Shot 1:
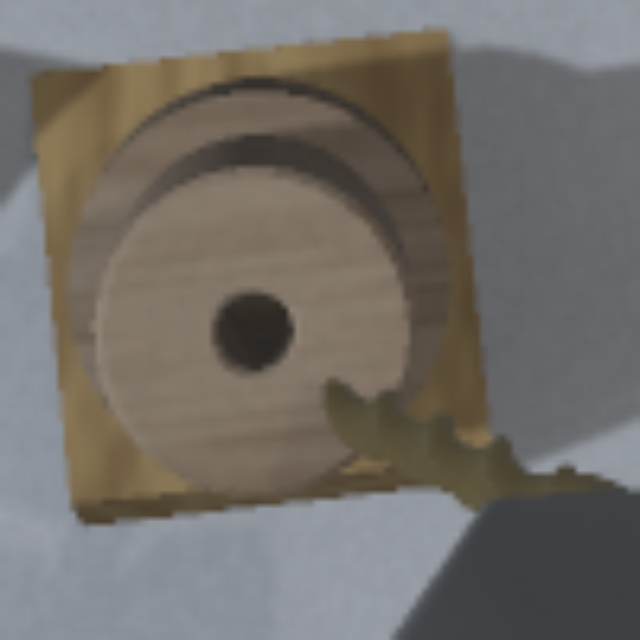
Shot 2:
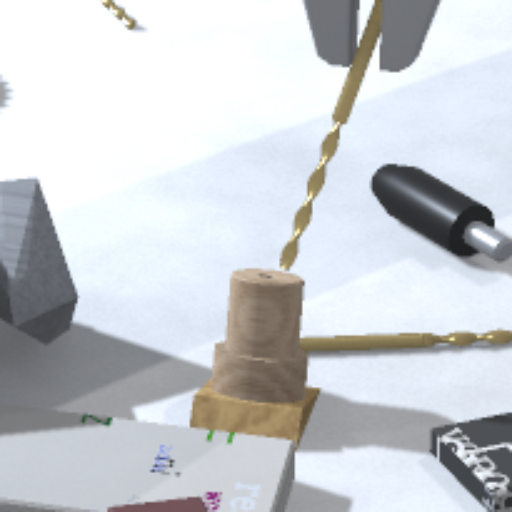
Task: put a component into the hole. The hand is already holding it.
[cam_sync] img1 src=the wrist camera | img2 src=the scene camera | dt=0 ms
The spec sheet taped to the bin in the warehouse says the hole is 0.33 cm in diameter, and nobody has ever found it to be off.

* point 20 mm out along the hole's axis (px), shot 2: (276, 174)
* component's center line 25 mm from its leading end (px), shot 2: (328, 148)
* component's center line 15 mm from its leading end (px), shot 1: (450, 456)
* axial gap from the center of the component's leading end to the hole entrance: 3 mm
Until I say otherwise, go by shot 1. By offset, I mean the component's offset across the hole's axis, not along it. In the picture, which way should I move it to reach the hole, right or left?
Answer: left
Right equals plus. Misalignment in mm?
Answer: 4 mm
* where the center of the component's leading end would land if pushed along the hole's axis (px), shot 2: (283, 281)
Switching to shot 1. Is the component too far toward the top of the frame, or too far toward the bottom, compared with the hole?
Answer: Too far toward the bottom
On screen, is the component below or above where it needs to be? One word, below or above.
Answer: below
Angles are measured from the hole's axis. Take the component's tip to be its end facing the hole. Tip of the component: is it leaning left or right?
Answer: Left.
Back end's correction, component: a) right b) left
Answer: b
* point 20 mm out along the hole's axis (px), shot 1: (250, 408)
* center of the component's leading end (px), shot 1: (346, 408)
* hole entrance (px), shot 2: (267, 275)
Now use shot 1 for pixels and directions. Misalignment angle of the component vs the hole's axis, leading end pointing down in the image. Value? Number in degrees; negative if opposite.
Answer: 2
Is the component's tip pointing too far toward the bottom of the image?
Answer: Yes
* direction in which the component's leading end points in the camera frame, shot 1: [-0.28, 0.14, 0.95]
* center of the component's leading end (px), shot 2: (284, 268)
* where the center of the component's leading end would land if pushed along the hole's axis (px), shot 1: (345, 398)
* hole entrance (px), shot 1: (255, 332)
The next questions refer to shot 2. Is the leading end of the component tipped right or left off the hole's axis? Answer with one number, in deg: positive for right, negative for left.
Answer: -15
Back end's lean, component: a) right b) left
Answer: a
